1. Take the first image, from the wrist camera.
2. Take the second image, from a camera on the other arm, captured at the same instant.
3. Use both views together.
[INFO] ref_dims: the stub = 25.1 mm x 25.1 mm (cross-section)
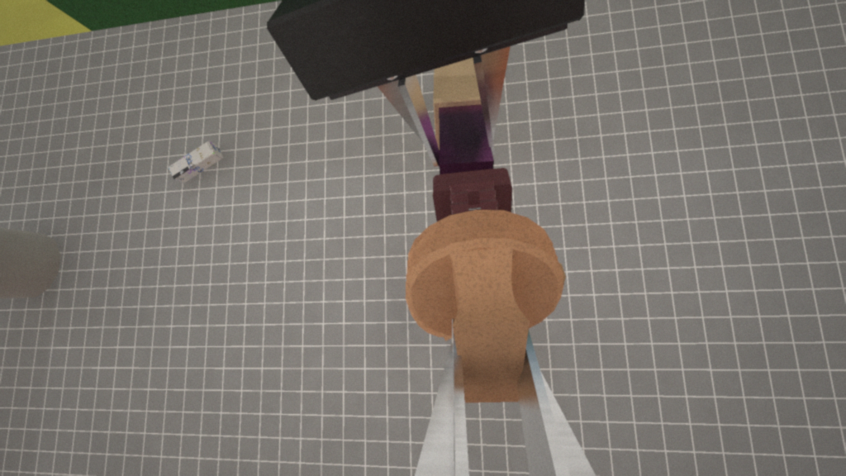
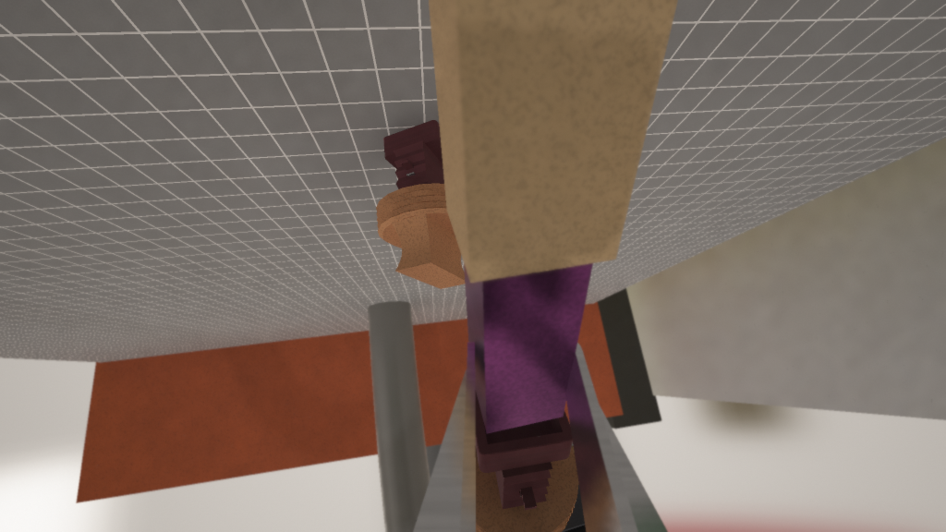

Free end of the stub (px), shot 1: [466, 185]
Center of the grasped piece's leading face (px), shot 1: [471, 200]
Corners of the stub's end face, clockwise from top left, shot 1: [439, 164], [494, 160], [491, 204], [441, 206]
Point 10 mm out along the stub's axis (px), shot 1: [467, 197]
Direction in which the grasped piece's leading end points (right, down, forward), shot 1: [0.03, -0.70, 0.71]
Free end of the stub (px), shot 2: [513, 391]
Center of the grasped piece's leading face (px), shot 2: [516, 404]
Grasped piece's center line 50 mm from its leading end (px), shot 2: [512, 469]
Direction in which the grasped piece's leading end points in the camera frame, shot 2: [-0.04, -0.80, -0.60]
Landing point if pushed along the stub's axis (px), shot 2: [517, 386]
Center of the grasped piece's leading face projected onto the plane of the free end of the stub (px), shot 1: [469, 187]

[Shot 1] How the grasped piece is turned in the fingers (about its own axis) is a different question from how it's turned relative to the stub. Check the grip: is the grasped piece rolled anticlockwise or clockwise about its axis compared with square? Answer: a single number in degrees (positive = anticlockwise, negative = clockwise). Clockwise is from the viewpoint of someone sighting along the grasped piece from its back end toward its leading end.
6

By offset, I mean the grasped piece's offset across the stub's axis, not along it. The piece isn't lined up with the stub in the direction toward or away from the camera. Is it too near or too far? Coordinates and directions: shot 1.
Too far

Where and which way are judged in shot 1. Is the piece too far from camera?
Yes

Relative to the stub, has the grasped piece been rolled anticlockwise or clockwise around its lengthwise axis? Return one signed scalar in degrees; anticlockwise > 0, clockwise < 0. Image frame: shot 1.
3

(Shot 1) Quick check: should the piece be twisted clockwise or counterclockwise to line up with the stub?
clockwise

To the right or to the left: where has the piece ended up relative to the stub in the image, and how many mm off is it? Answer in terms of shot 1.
To the right, 1.6 mm

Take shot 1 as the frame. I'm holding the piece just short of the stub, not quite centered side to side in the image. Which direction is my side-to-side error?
Rightward.
